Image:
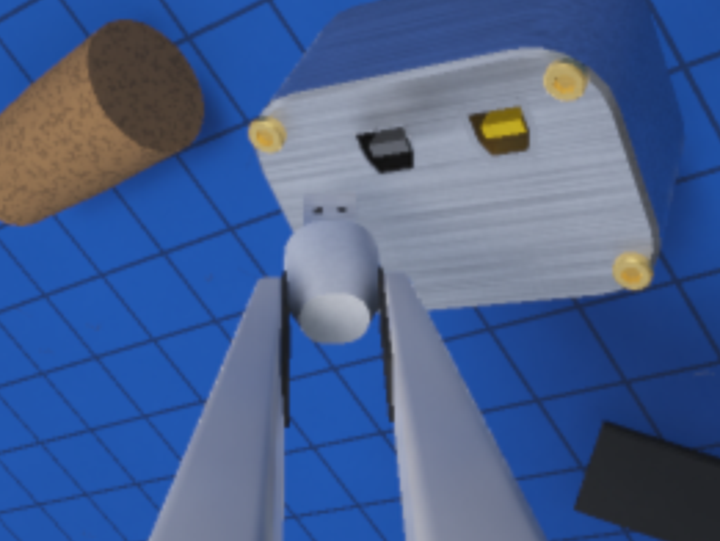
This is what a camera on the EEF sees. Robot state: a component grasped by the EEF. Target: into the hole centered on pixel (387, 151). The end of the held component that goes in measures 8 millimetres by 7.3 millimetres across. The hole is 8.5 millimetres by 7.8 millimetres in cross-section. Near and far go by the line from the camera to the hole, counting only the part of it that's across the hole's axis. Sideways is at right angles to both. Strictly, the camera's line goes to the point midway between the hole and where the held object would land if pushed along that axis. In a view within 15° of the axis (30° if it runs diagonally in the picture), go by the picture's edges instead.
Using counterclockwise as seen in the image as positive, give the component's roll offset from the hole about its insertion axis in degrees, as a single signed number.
-20
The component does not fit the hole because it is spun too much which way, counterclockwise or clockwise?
clockwise
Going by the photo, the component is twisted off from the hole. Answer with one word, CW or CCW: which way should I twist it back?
CCW
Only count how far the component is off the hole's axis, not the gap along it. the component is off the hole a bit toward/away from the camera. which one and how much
away, 7 mm
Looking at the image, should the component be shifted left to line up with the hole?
No
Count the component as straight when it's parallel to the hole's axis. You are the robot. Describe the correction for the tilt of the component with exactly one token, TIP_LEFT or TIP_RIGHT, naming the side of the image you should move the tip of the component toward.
TIP_RIGHT
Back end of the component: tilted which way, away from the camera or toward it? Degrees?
Toward the camera, 18°
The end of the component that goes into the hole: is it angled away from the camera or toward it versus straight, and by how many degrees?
Away from the camera, 18°
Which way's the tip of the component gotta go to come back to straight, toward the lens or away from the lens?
Toward
